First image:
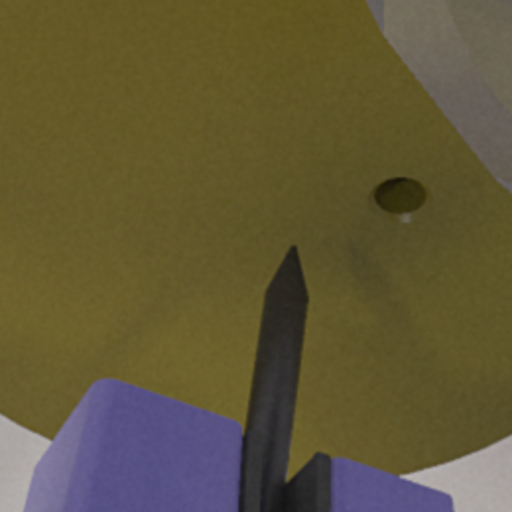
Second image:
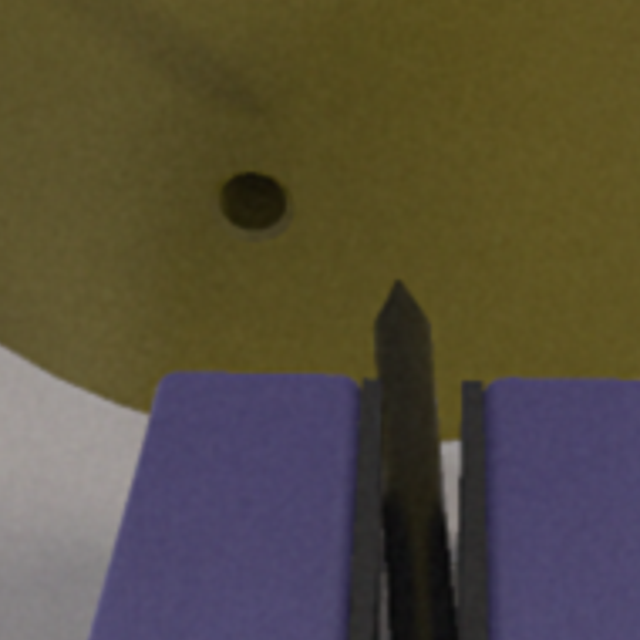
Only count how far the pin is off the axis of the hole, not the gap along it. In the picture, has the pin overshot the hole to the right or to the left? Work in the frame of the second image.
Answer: It has overshot to the right.
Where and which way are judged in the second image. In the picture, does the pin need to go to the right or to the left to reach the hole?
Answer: It needs to go to the left.
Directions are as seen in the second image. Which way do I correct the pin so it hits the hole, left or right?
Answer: left
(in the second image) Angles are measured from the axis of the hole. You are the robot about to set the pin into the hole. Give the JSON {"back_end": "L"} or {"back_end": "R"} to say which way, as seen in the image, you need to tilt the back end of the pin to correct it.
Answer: {"back_end": "L"}
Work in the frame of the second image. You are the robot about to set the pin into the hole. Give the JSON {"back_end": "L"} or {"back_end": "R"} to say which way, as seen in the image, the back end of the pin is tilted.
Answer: {"back_end": "R"}
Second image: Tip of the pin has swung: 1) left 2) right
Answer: 1
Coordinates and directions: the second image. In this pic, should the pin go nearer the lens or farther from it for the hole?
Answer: Farther
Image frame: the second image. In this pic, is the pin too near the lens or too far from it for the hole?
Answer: Too near
